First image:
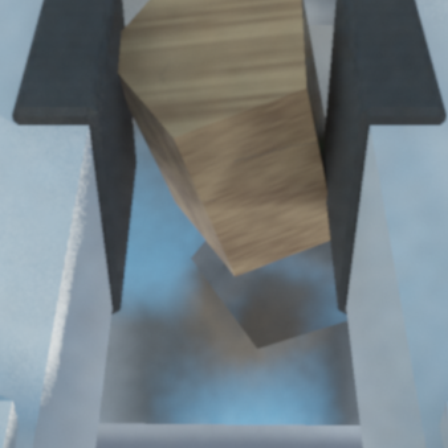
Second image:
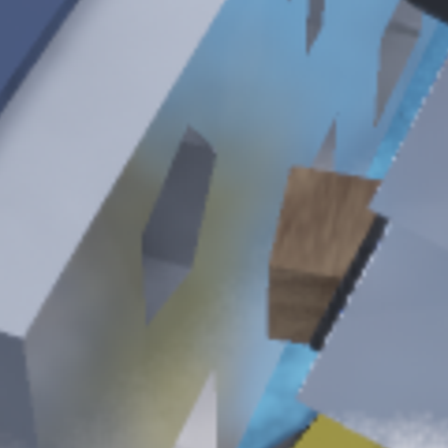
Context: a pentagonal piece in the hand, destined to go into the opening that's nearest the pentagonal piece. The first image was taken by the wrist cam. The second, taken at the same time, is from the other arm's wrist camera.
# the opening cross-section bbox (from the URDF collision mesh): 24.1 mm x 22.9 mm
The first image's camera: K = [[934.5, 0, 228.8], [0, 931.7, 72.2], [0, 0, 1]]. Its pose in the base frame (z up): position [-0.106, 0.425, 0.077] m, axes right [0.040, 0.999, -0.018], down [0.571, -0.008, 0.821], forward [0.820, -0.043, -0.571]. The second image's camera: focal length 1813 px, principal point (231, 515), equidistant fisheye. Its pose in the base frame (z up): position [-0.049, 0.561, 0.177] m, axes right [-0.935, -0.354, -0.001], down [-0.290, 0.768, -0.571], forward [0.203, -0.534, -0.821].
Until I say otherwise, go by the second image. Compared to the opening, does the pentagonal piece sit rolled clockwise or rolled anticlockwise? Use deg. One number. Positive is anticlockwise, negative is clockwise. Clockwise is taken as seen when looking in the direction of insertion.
1
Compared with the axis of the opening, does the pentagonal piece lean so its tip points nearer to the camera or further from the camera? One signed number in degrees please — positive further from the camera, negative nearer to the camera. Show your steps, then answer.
If it were straight, the pentagonal piece would be seen about 78° from end-on
It's seen about 83° from end-on
Its back end leans 83 - 78 = 5° further from the camera, so its tip points nearer to the camera
Answer: -5
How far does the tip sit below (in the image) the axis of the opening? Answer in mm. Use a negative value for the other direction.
-0.4
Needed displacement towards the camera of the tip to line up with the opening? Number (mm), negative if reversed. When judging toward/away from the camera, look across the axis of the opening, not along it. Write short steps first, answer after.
The second image: tip at (283, 247), opening at (177, 221)
The first image: tip at (261, 195), opening at (287, 258)
Let g be the gap along the axis, d the offset away from the second image's camera, and s the offset downward in the second image
s ≈ -0.4 mm
In the second image it looks 12.6 mm out along the axis: 0.96 g + 0.27 d = 12.6
In the first image it looks -3.3 mm across the axis (right is positive): -0.7 d + 0.72 s = -3.3
Solving: g = 11.9 mm, d = 4.3 mm
Answer: 4.3
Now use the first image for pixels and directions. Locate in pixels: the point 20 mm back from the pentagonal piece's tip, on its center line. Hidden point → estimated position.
(233, 108)
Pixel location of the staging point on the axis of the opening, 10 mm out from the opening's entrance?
(288, 224)
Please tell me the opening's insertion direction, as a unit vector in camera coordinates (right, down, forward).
[0.04, 0.57, 0.82]
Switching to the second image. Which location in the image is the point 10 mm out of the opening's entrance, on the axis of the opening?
(259, 243)
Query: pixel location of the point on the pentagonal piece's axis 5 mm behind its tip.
(325, 254)
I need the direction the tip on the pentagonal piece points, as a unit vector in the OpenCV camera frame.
[-0.98, -0.18, 0.13]
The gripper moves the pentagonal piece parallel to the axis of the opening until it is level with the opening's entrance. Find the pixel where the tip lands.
(188, 221)
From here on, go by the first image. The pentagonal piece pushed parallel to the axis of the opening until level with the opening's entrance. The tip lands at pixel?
(262, 236)
